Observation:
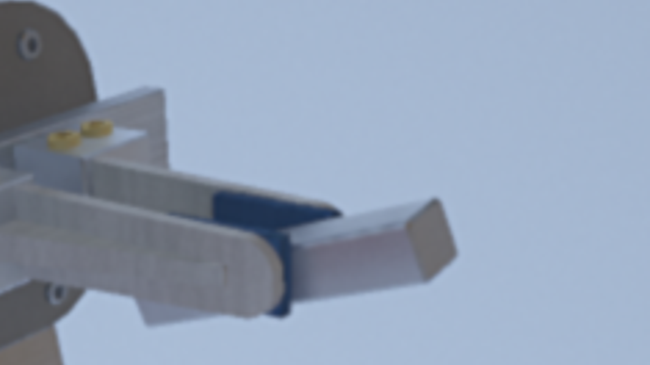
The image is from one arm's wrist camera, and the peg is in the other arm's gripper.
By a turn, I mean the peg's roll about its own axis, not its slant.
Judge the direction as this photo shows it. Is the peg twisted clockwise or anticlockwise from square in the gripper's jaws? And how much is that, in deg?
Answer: anticlockwise, 8°
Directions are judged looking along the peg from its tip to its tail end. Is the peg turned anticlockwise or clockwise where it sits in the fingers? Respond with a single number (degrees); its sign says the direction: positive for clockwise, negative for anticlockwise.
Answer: -8
